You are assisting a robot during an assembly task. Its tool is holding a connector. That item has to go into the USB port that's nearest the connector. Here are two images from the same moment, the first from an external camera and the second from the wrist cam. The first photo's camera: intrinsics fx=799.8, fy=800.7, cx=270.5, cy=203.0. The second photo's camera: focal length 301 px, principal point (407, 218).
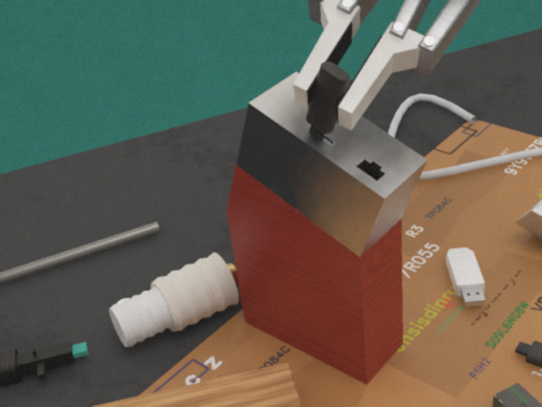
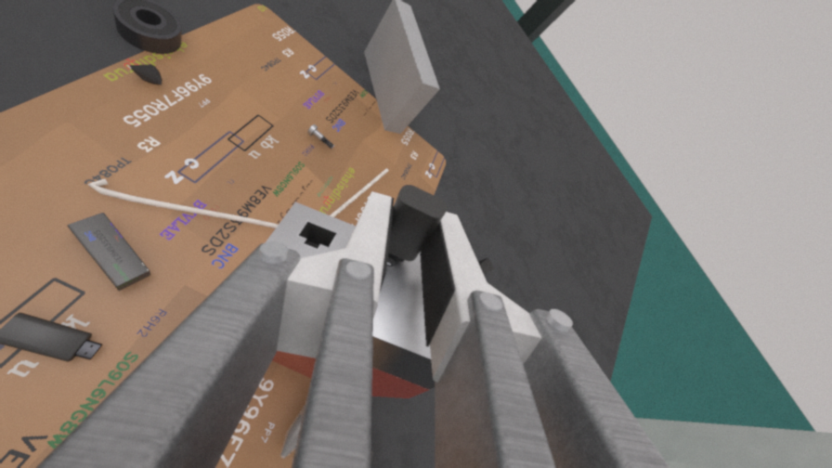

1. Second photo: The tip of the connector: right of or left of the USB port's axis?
right

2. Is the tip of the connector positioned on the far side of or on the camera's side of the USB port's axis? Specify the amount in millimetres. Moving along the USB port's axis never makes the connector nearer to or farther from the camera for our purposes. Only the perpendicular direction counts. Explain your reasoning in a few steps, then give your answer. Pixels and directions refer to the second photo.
The second photo: tip at (394, 255), USB port at (382, 260)
The first photo: tip at (315, 136), USB port at (325, 138)
Let g be the gap along the axis, d the offset away from the second photo's camera, and s the offset to the right in the second photo
s ≈ 3.5 mm
In the second photo it looks 3.2 mm out along the axis: 0.49 g + 0.87 d - 0.03 s = 3.2
In the first photo it looks -0.3 mm out along the axis: 0.75 g - 0.6 d + 0.29 s = -0.3
Solving: g = 0.9 mm, d = 3.3 mm
=> far side, 3.3 mm

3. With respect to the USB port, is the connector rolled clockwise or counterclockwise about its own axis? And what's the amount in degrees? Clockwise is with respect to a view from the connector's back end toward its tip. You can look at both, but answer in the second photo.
clockwise, 4°

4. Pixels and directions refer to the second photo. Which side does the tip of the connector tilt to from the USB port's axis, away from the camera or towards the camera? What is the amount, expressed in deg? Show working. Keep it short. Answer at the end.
If it were straight, the connector would be seen about 31° from end-on
It's seen about 28° from end-on
Its back end leans 31 - 28 = 3° towards the camera, so its tip points away from the camera
=> away, 3°

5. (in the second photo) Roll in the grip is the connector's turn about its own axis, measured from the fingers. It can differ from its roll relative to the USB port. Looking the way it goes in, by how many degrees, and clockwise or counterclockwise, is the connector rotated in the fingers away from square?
It's rotated 13° clockwise away from square.

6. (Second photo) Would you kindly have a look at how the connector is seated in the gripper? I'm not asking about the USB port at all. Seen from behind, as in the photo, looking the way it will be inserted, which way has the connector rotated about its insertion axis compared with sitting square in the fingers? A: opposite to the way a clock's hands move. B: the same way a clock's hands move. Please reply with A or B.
B
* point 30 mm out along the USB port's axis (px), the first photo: (340, 89)
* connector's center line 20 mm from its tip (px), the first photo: (325, 102)
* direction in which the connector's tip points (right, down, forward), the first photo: [-0.19, 0.70, 0.69]
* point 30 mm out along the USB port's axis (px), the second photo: (400, 214)
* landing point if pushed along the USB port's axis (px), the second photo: (394, 256)
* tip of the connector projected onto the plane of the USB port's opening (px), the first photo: (315, 137)
